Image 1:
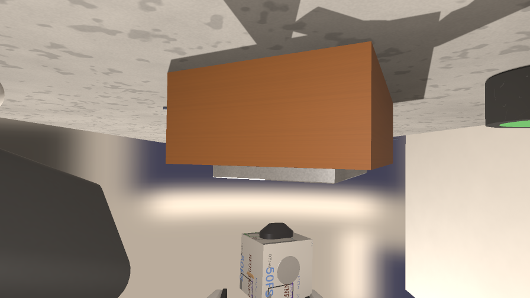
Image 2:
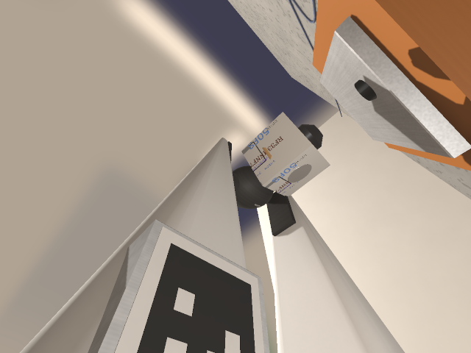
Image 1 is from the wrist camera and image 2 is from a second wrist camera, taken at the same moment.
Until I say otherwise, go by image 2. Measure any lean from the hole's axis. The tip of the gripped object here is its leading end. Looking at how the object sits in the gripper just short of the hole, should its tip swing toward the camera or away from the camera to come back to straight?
Its tip should swing 3° toward the camera.
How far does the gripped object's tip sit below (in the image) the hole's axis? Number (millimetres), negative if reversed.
0
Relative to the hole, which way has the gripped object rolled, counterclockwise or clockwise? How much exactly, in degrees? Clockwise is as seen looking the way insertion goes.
counterclockwise, 34°
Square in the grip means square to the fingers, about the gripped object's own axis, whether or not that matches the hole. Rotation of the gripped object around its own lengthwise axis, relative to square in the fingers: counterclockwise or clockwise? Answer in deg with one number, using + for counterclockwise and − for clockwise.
-29
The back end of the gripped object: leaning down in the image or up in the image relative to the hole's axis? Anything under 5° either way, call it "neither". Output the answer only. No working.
neither
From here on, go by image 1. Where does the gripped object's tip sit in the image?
(276, 223)
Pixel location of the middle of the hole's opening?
(275, 176)
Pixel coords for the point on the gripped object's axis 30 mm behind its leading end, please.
(274, 285)
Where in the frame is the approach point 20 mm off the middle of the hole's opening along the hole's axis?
(275, 217)
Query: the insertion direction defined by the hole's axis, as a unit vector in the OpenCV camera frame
[0.01, -1.00, 0.02]
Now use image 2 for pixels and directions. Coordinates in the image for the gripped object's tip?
(318, 130)
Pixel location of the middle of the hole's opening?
(364, 90)
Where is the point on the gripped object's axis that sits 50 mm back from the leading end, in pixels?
(242, 193)
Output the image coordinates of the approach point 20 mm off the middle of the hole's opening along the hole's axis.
(324, 124)
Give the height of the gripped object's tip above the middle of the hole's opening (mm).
23 mm
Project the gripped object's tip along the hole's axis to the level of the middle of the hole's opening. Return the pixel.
(364, 91)
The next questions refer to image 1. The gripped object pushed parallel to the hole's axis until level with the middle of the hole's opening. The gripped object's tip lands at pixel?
(277, 176)
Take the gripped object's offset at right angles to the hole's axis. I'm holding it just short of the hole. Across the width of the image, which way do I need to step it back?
To the left.
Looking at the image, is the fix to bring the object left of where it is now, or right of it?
The fix is to bring it left.
